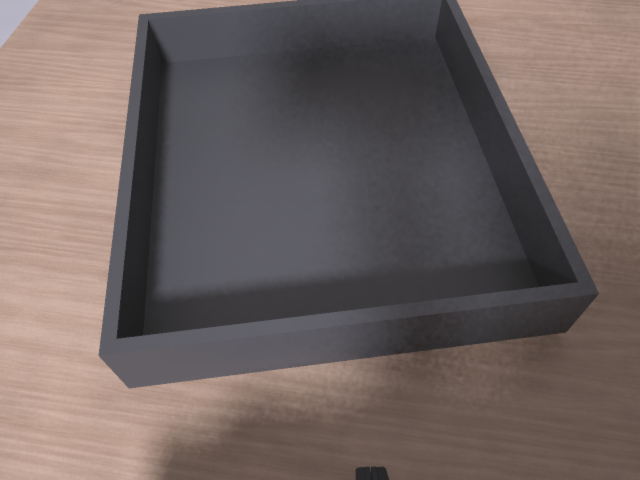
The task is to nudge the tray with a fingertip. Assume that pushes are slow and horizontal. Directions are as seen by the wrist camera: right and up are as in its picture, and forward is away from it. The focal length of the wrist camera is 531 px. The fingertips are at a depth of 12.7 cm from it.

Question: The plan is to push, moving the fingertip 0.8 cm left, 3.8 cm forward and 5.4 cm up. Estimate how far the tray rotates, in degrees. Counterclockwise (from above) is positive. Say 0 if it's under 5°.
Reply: 0

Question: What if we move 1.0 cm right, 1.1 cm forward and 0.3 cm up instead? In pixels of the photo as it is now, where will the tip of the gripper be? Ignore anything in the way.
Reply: (405, 444)

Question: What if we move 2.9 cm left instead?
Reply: (250, 472)

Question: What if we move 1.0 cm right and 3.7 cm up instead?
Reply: (410, 318)
